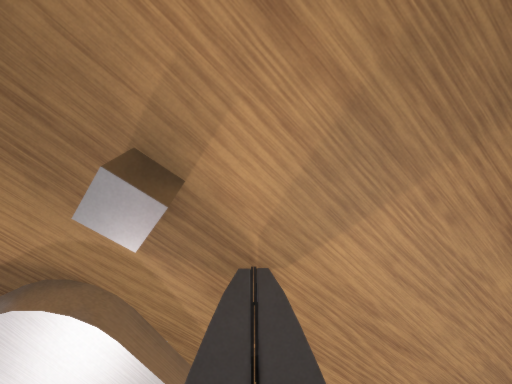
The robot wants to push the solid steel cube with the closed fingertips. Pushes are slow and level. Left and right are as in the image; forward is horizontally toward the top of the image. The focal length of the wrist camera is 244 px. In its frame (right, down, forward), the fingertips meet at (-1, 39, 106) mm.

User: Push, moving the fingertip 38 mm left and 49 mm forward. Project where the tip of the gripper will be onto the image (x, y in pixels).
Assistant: (144, 176)

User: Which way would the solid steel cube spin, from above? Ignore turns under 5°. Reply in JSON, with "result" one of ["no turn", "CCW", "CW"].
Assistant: {"result": "CCW"}
